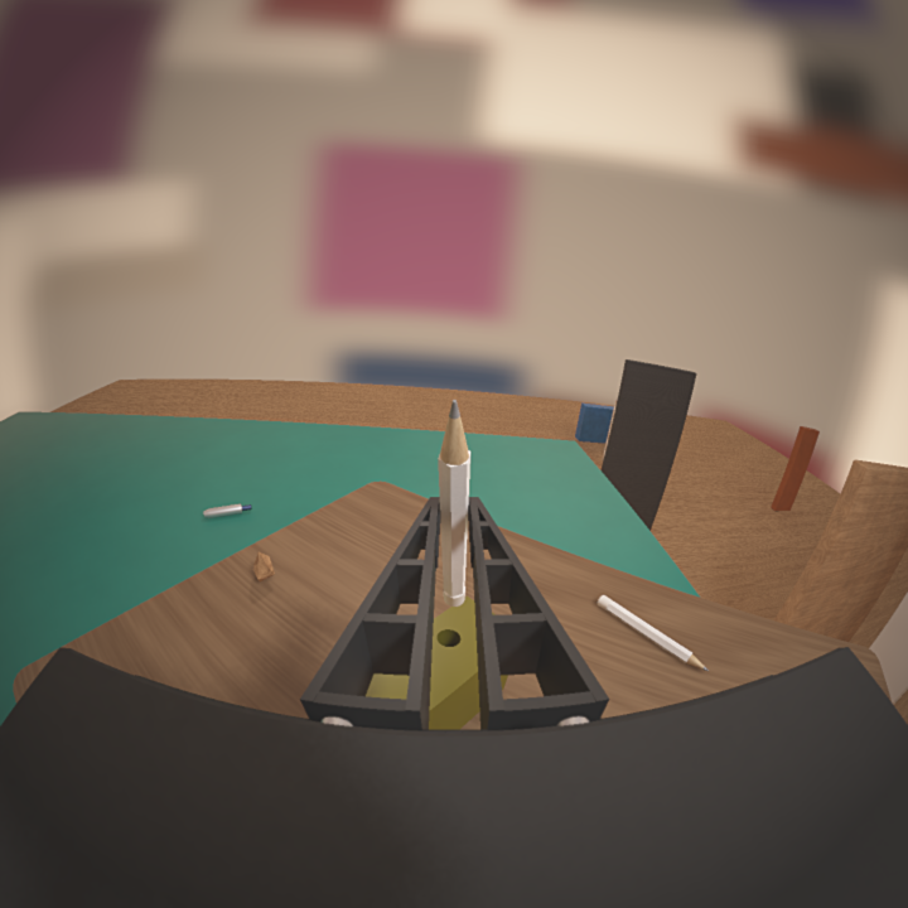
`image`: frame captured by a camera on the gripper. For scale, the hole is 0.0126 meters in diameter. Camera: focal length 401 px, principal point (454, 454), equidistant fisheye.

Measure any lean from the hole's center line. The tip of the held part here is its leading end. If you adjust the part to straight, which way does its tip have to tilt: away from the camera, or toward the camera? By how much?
Toward the camera, 20 degrees

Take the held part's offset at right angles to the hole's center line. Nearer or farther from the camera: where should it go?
farther

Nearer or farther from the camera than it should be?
nearer

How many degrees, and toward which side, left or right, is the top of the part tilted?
3 degrees, left

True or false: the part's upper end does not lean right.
true
